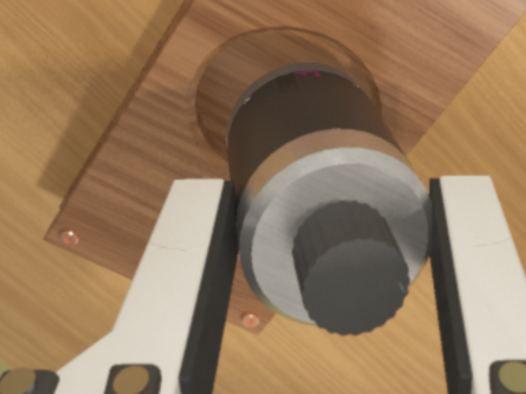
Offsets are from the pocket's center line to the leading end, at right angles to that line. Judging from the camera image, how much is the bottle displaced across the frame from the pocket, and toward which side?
4.6 mm toward the right
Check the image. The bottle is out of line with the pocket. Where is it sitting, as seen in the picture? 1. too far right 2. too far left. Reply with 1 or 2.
1
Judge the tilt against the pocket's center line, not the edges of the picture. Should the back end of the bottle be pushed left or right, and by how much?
Left, 10°
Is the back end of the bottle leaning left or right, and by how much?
Right, 10°
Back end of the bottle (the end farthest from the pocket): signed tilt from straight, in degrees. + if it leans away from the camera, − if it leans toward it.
-11°
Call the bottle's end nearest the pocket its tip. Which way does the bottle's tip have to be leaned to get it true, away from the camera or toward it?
Toward
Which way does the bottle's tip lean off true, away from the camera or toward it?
Away
